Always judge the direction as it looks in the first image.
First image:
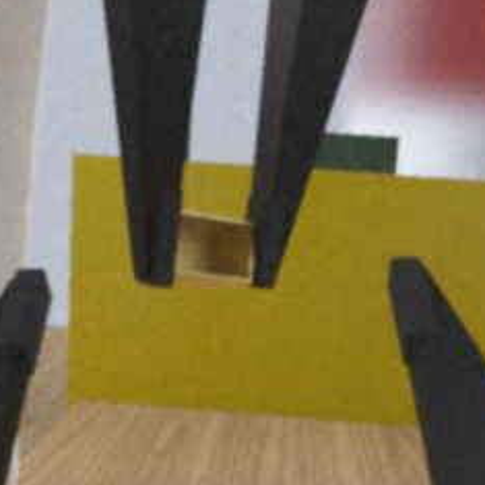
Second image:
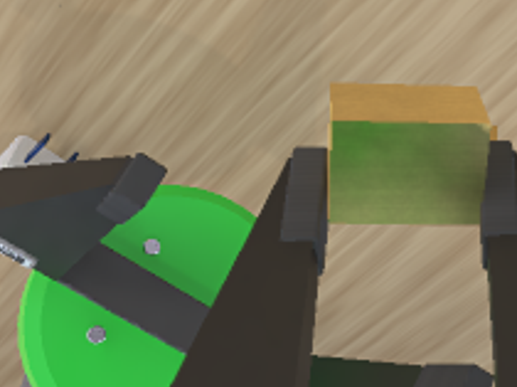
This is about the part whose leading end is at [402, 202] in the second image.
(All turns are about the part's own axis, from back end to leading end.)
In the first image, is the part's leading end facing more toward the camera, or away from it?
toward

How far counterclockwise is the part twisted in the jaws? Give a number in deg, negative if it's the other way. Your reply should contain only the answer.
-6

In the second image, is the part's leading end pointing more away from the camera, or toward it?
away
